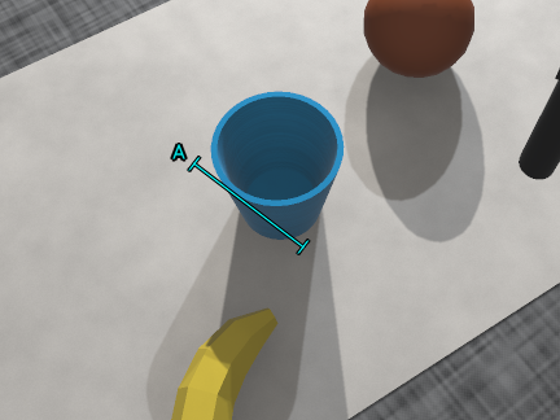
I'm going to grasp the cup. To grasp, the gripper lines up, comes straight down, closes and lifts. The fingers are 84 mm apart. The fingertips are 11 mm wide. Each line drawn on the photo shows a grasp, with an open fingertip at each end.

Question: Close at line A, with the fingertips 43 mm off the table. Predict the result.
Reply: It slips out as the fingers close.
